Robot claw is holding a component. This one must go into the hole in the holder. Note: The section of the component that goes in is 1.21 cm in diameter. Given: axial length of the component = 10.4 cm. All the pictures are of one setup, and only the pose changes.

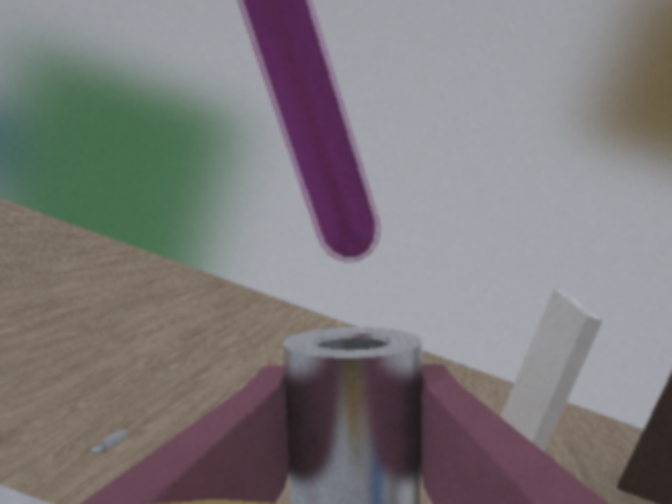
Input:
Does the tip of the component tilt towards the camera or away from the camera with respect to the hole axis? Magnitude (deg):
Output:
Away, 1.7 degrees

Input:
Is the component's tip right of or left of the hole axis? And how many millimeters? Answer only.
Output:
Right, 1.4 mm

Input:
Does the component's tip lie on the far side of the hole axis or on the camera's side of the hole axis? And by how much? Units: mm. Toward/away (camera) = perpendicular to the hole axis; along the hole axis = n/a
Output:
Camera's side, 5.5 mm
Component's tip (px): (358, 259)
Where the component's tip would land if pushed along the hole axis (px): (359, 347)
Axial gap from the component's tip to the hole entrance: 16.9 mm

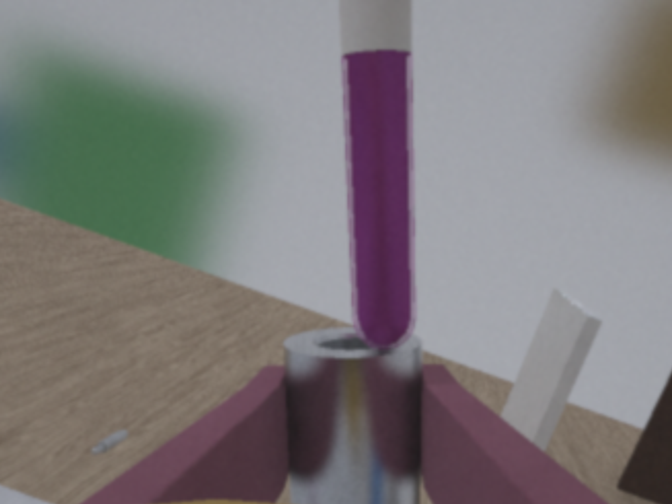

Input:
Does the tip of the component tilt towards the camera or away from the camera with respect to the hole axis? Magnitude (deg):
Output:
Away, 0.6 degrees

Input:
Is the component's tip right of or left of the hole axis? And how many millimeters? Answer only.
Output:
Right, 6.4 mm

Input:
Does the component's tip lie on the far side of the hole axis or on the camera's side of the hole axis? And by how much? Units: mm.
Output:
Camera's side, 7.9 mm
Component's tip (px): (385, 348)
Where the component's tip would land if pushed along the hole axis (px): (385, 349)
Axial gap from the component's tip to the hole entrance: 0.2 mm

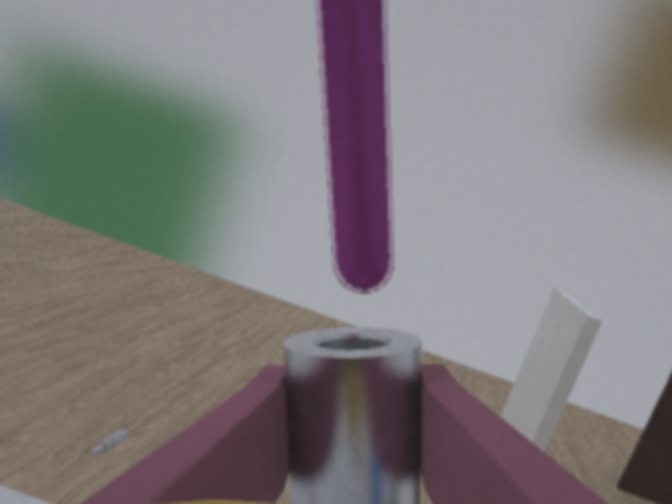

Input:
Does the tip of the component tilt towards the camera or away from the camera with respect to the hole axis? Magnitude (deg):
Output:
Away, 5.7 degrees

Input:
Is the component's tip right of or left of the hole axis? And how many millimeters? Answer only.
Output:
Right, 2.6 mm

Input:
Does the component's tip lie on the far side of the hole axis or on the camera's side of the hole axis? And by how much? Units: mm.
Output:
Camera's side, 3.1 mm
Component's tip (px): (364, 292)
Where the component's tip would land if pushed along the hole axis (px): (365, 344)
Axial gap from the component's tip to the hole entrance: 10.3 mm

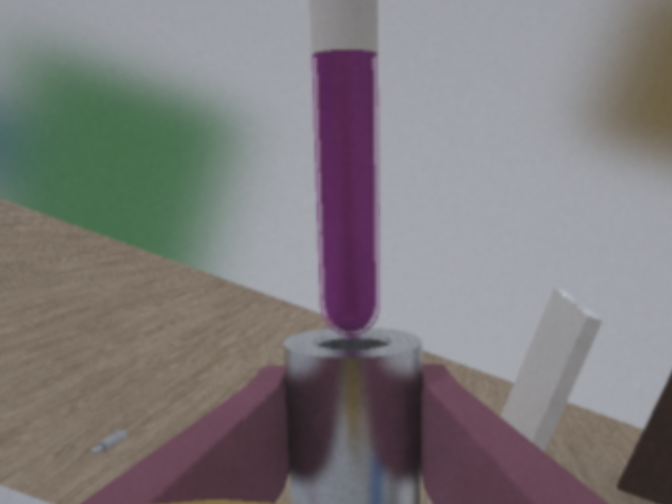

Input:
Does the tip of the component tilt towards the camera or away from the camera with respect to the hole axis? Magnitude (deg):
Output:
Away, 0.1 degrees

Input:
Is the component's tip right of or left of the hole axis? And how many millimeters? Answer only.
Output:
Left, 0.4 mm

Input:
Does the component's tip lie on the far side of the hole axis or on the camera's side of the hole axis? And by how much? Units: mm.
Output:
Camera's side, 0.9 mm
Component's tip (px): (350, 334)
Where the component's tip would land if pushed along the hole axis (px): (351, 342)
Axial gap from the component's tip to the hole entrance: 1.5 mm

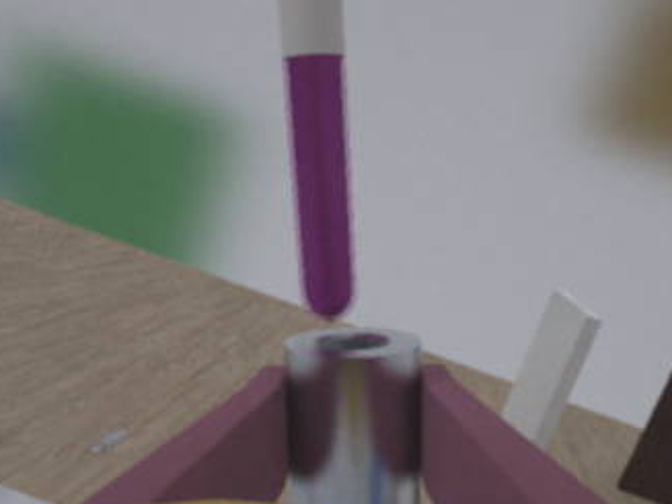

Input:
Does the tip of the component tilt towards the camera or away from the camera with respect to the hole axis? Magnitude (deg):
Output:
Away, 2.0 degrees

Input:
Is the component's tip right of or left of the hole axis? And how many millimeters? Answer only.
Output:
Left, 4.6 mm

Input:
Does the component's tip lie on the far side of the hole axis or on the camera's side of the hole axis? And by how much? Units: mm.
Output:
Far side, 9.9 mm
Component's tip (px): (330, 320)
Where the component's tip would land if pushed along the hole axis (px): (330, 331)
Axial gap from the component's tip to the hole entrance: 2.4 mm

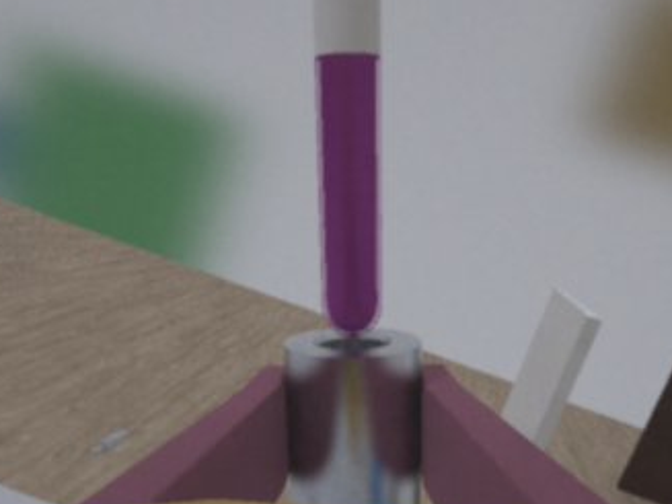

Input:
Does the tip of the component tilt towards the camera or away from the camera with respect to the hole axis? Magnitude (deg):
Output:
0.0 degrees

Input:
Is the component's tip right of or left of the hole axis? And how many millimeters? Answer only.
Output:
0.0 mm

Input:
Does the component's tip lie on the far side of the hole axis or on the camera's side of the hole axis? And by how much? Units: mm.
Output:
0.0 mm
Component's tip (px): (352, 335)
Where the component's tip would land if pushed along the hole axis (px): (352, 341)
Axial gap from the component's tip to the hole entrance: 1.1 mm

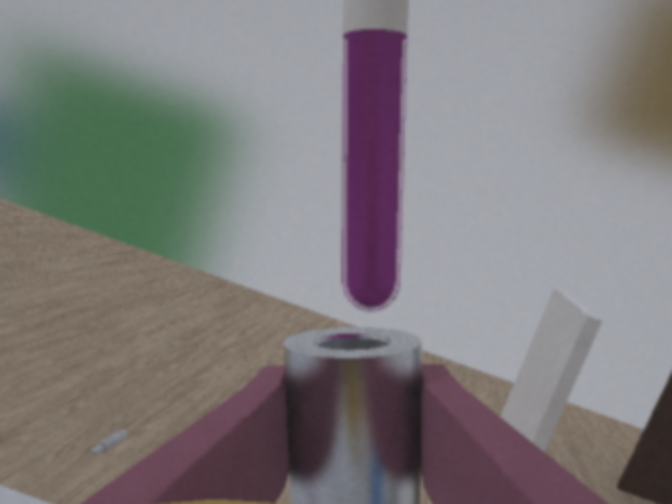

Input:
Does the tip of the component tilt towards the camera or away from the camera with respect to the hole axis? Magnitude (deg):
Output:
Towards, 1.4 degrees

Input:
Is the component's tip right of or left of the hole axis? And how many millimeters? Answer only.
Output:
Right, 3.7 mm

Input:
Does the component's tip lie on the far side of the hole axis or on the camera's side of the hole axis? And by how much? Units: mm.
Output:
Far side, 3.5 mm
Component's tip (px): (370, 310)
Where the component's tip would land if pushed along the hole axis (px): (370, 337)
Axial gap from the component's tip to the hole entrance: 5.5 mm

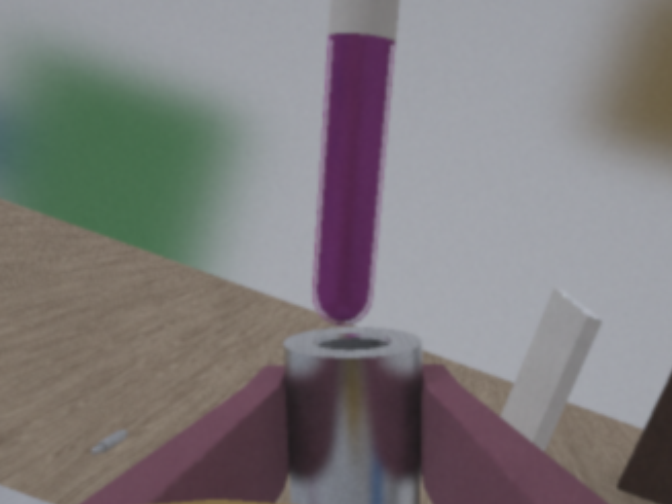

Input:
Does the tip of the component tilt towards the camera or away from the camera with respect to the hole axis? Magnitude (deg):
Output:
Away, 0.9 degrees

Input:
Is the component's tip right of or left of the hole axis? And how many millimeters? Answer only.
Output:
Left, 2.4 mm

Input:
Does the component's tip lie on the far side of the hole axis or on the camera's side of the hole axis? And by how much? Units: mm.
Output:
Camera's side, 2.1 mm
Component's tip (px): (340, 324)
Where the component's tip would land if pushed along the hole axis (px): (340, 343)
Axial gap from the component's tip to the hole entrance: 3.8 mm
